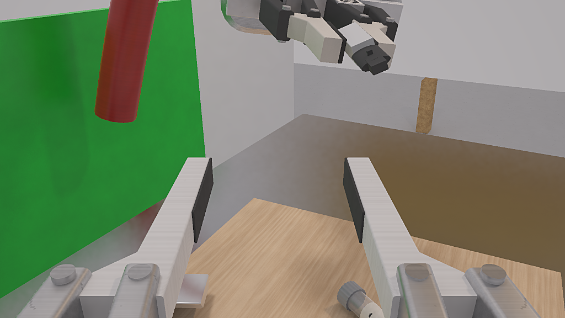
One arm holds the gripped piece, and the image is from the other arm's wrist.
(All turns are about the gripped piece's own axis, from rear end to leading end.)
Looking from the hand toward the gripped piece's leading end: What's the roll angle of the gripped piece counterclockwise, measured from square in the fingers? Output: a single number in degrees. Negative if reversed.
-30
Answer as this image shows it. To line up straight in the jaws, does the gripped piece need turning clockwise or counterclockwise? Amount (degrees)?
30 deg clockwise
